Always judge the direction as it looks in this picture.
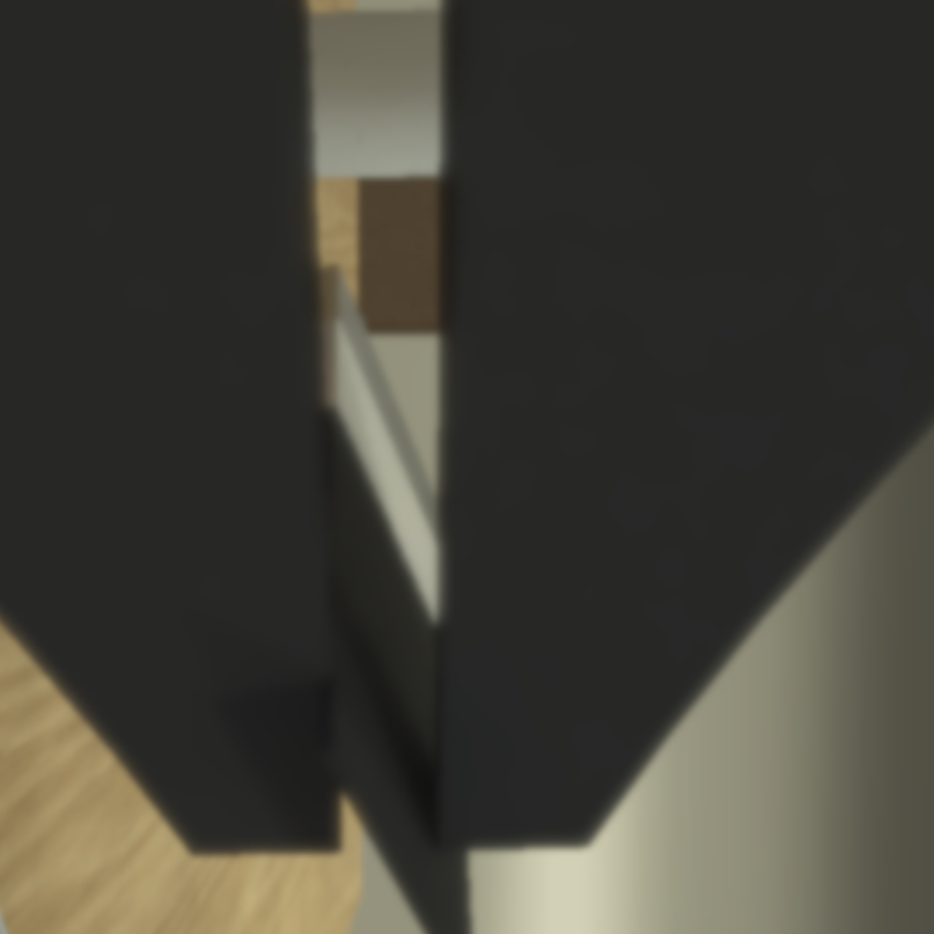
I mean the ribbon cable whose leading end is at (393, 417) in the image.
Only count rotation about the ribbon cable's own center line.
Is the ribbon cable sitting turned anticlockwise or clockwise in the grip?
Anticlockwise

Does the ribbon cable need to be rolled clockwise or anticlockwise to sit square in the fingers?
Clockwise
